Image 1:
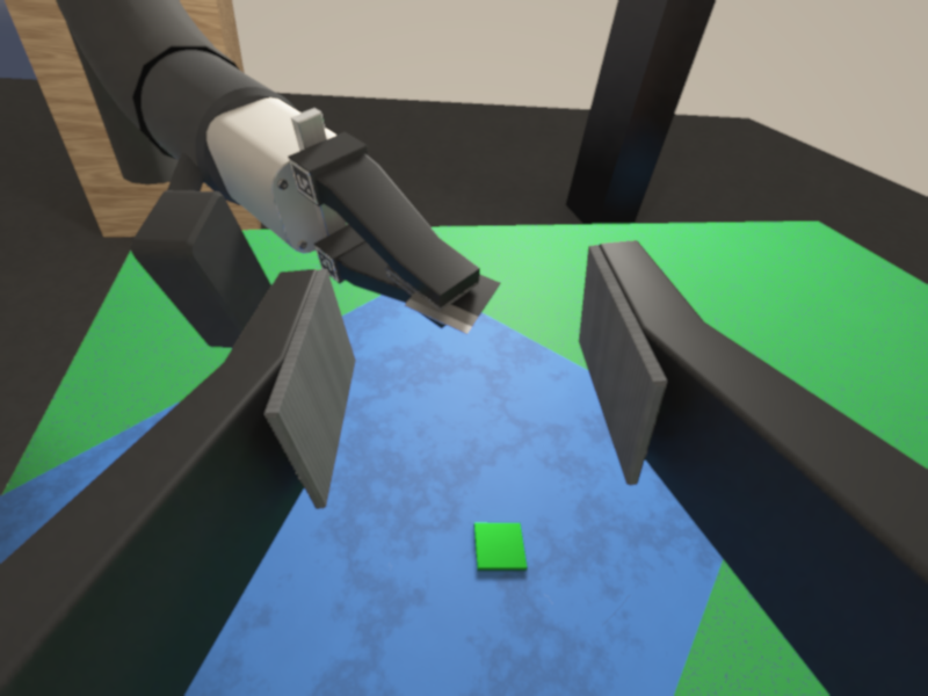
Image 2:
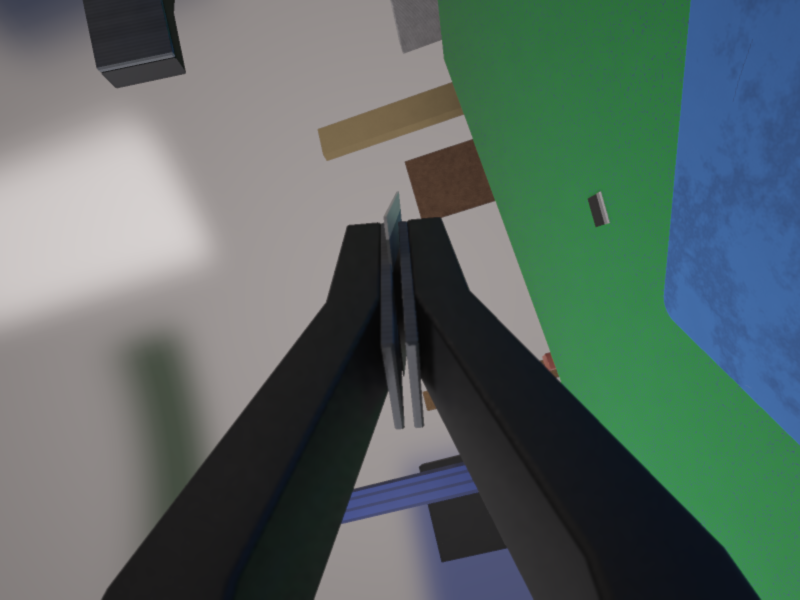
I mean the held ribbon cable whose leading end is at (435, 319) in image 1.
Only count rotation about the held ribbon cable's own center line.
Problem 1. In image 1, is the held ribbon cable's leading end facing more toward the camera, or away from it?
toward
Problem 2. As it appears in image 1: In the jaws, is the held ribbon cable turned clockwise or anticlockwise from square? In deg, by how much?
5° clockwise
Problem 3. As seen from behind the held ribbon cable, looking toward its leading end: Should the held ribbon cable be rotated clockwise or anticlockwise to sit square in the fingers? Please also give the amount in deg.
5° clockwise
